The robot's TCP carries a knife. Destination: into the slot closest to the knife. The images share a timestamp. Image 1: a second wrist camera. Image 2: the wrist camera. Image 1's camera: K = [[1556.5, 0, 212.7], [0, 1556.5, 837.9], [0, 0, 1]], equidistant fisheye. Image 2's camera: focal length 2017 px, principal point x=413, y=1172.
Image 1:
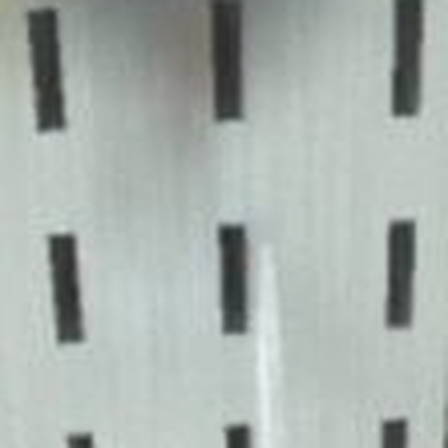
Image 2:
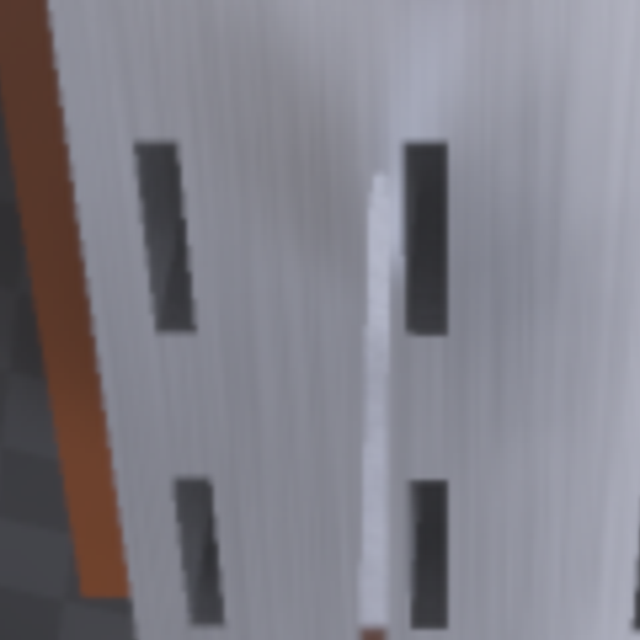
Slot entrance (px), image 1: x=234, y=280
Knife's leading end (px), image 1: x=264, y=288
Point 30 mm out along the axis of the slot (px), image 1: x=245, y=369
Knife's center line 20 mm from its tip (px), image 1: x=267, y=346
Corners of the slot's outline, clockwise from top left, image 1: x=218, y=224, x=246, y=223, x=249, y=333, x=221, y=335
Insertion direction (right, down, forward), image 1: [-0.04, -0.72, 0.70]
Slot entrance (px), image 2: x=425, y=242
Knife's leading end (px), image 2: x=379, y=256
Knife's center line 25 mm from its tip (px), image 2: x=377, y=389
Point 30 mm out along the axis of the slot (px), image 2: x=413, y=398
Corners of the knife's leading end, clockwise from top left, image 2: x=375, y=172, x=384, y=172, x=383, y=335, x=374, y=335
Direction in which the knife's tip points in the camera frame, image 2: [0.00, -0.78, 0.63]
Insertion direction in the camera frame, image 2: [0.04, -0.77, 0.63]
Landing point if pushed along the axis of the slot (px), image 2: x=381, y=240
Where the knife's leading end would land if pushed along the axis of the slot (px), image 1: x=262, y=279
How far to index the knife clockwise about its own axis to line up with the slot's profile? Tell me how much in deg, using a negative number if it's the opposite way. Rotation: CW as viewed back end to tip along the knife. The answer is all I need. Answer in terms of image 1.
-2
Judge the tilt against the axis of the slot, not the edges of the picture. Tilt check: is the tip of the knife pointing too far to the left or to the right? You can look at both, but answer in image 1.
right
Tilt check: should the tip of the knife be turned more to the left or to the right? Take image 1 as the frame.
left
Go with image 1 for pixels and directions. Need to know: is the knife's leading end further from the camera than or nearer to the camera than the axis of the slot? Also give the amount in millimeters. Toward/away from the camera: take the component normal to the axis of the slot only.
0.7 mm further
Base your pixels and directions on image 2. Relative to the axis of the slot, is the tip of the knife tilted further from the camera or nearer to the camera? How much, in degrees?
0 degrees
